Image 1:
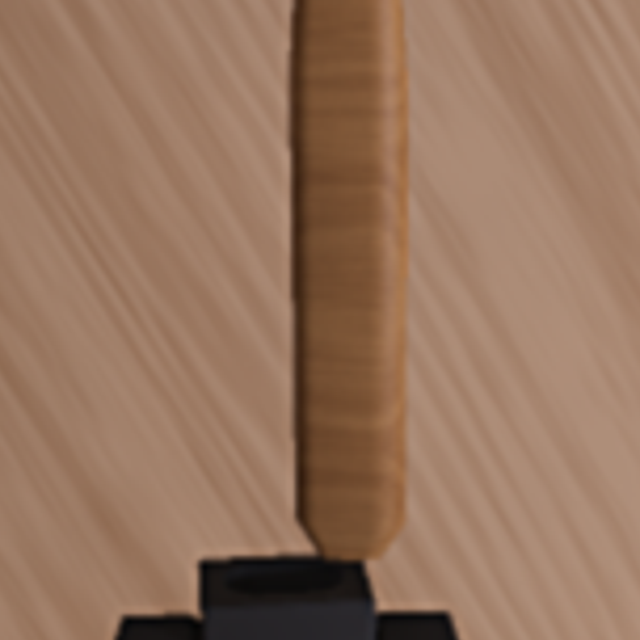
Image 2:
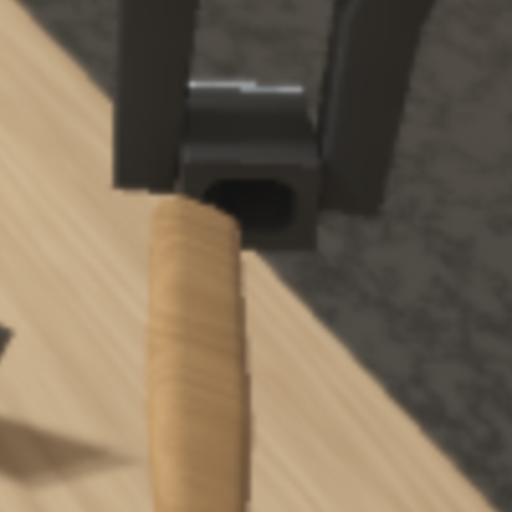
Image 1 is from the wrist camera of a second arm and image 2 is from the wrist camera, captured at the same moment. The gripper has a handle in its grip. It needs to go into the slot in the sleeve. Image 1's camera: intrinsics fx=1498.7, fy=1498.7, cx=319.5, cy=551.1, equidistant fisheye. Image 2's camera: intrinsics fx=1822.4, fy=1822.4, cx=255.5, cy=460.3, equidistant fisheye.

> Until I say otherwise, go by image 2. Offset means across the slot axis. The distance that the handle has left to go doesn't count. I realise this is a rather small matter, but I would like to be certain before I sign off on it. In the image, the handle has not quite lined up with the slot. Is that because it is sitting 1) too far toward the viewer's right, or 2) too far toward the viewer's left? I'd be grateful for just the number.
2
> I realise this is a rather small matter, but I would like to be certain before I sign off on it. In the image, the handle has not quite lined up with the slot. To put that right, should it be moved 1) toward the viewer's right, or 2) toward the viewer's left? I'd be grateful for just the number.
1
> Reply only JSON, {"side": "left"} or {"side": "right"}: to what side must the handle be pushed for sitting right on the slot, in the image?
{"side": "right"}
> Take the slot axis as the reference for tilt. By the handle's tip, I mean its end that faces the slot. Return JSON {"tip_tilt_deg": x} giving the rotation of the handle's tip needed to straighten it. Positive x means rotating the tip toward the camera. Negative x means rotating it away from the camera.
{"tip_tilt_deg": -4.5}
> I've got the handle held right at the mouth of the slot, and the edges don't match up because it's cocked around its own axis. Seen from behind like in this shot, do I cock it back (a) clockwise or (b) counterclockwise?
b
